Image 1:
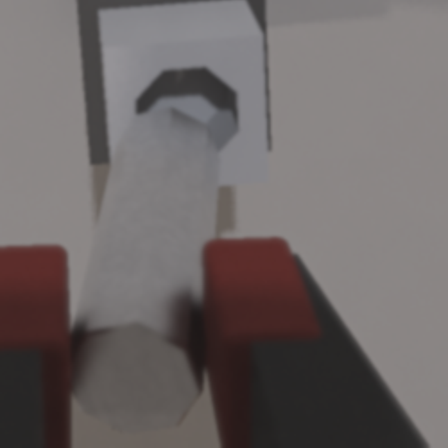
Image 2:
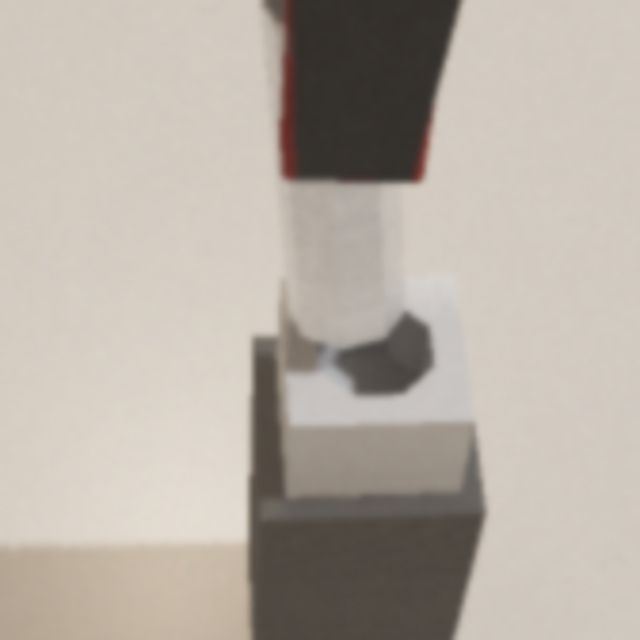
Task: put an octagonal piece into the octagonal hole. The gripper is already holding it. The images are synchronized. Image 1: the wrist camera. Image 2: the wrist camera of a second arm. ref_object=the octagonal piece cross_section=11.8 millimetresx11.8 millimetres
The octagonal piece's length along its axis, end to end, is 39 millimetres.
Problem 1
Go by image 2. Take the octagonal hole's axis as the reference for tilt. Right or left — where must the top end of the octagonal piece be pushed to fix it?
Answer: It must be pushed to the right.

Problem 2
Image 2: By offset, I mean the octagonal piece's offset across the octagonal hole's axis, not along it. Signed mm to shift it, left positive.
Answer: -3 mm

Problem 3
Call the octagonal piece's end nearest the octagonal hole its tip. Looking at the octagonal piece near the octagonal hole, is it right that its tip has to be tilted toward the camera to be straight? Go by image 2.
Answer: No

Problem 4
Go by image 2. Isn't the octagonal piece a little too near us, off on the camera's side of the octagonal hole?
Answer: No
